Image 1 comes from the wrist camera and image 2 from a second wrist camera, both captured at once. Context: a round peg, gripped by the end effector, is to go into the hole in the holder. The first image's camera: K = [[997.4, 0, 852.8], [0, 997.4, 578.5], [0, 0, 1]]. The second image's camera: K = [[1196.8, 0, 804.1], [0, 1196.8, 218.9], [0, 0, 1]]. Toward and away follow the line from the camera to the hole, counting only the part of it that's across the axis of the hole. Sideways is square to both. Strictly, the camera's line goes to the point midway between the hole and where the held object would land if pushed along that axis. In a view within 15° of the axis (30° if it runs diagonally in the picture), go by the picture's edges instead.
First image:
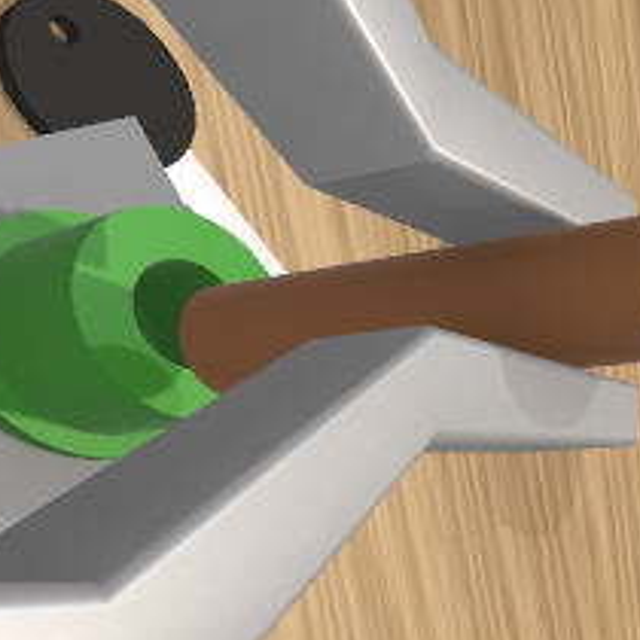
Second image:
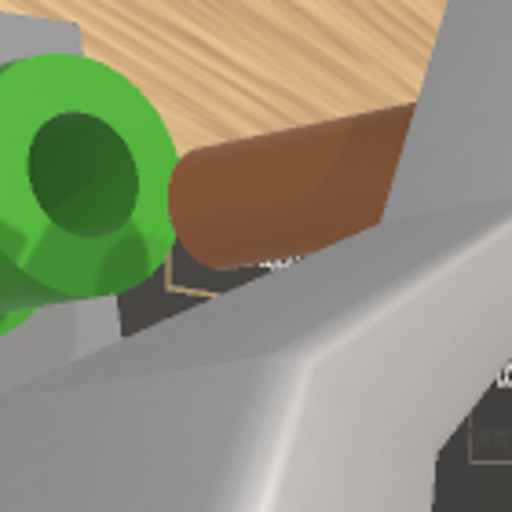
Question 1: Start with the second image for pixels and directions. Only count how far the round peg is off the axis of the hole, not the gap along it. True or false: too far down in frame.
True
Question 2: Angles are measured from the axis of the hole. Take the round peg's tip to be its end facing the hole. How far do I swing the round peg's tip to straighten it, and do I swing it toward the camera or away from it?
2.9°, away from the camera
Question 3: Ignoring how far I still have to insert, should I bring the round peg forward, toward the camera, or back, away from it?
I should bring it forward.
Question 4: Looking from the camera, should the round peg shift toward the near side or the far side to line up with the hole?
Near side
